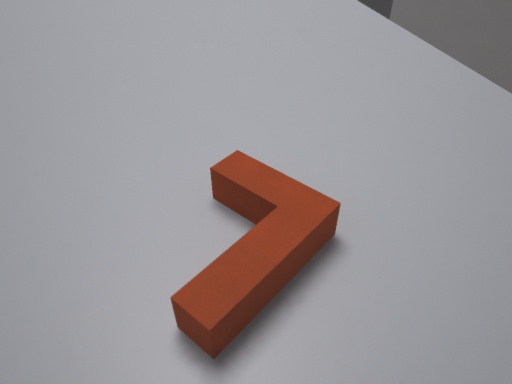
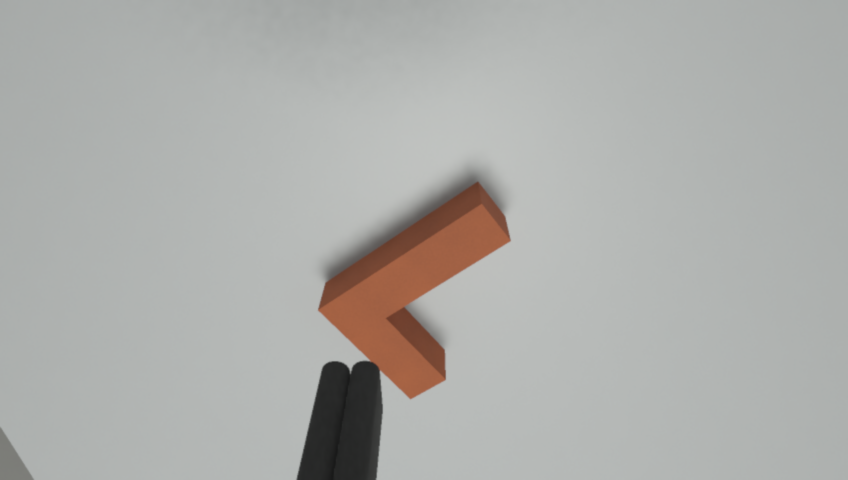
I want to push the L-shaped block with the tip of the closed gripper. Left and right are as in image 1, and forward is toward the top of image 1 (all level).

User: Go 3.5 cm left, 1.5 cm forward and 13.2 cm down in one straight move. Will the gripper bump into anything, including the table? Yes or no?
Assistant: Yes
